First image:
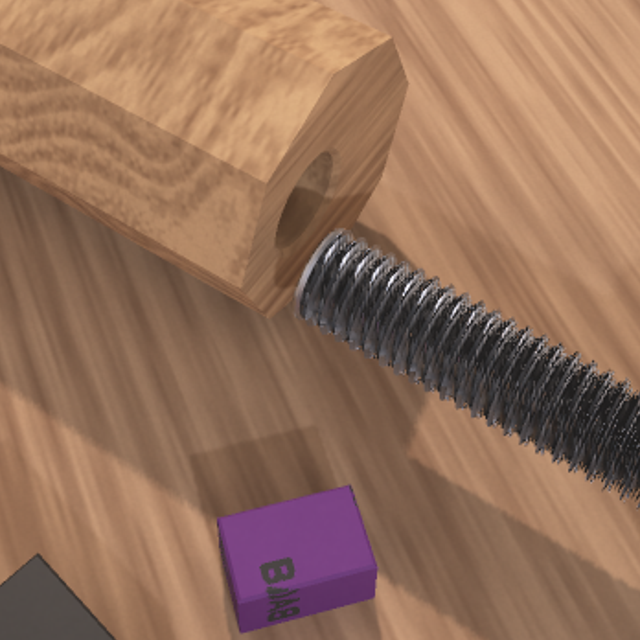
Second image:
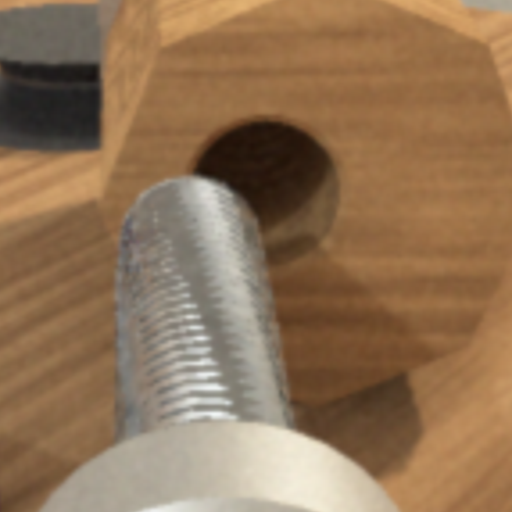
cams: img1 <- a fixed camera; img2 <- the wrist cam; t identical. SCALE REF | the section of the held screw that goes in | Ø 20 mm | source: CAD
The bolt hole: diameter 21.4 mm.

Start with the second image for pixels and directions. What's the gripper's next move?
Move the held screw 11.2 mm to the right and 1.6 mm toward the viewer. Then slide it straight in.

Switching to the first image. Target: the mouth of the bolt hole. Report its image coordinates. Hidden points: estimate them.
(308, 203)

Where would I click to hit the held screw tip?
(318, 271)

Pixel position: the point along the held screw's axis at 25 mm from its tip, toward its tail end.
(431, 333)

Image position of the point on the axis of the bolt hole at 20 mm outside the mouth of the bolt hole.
(396, 249)

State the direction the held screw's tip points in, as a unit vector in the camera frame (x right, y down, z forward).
[-0.83, -0.40, 0.38]

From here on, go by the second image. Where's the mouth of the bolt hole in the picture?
(265, 198)

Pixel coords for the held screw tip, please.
(189, 243)

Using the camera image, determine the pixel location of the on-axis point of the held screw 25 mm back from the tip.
(194, 312)

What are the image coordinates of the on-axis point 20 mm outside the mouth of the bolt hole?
(274, 248)

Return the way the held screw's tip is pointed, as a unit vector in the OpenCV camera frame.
[-0.04, -0.51, 0.86]

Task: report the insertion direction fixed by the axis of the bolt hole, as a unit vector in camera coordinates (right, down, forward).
[-0.04, -0.51, 0.86]

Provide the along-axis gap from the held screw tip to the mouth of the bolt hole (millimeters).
9.3

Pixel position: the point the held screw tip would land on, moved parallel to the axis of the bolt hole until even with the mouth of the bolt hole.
(187, 220)

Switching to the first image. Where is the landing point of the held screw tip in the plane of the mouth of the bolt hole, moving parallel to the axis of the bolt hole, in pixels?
(278, 249)

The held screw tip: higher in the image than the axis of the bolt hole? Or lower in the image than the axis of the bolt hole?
Lower
